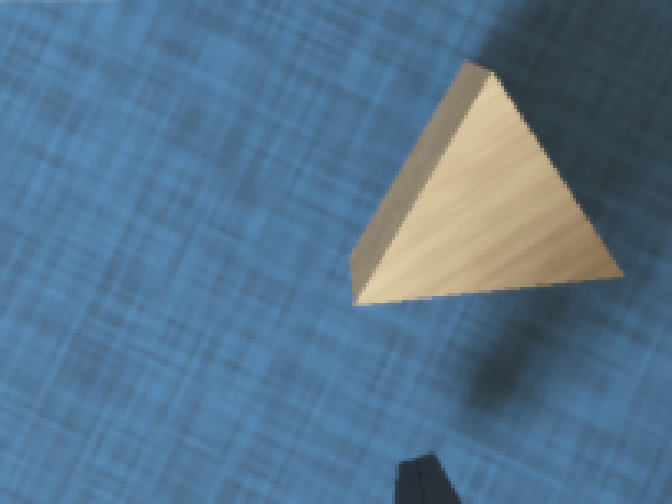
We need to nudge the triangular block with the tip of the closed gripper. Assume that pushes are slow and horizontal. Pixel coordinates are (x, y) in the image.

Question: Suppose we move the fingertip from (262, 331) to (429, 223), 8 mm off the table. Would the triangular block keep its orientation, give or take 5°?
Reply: Yes
